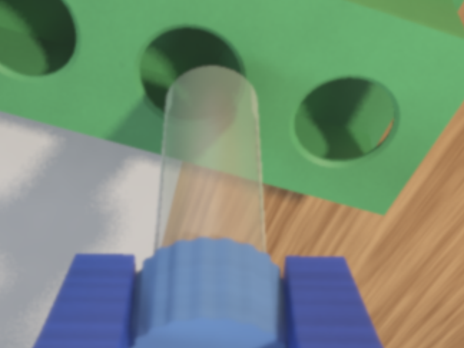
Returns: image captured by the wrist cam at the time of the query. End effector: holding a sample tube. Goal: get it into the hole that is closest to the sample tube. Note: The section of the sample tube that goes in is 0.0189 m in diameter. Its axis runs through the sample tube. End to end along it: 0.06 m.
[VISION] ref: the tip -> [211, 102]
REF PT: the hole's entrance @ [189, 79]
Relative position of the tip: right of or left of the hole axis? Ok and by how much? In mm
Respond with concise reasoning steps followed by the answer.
Tip at [211, 102], hole at [189, 79]
Gap along the axis ≈ 5.7 mm
Pushed straight in, it lands at [213, 88]
Its miss has a component of 25.0 px right
Scale that way ≈ 4.69 px/mm
Offset = 25.0 / 4.69 = 5.3 mm
Answer: 5.3 mm right
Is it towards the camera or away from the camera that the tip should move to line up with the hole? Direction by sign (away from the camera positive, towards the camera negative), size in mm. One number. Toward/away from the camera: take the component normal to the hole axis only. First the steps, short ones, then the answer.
Tip at [211, 102], hole at [189, 79]
Gap along the axis ≈ 5.7 mm
Pushed straight in, it lands at [213, 88]
Its miss has a component of 4.9 px away from the camera
Scale that way ≈ 4.22 px/mm
Offset = 4.9 / 4.22 = 1.2 mm
Answer: -1.2
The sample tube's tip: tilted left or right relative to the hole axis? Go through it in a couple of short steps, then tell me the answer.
Tip at [211, 102]
50 mm back along its center line: [209, 302]
If it were straight, that would be at [188, 283]
The difference has a component of 24.4 px right
At about 6.44 px/mm, that's 24.4 / 6.44 = 3.8 mm
Its rear end leans asin(3.8 / 50) = 4° that way, so its tip points left
Answer: left
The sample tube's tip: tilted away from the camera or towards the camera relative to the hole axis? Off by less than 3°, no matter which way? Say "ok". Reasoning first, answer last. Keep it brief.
If it were straight, the sample tube would be seen about 32° from end-on
It's seen about 37° from end-on
Its rear end leans 37 - 32 = 5° away from the camera, so its tip points towards the camera
Answer: towards
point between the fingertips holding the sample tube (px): [209, 283]
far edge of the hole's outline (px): [183, 122]
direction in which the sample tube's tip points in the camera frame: [0.01, -0.80, 0.60]
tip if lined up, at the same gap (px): [187, 93]
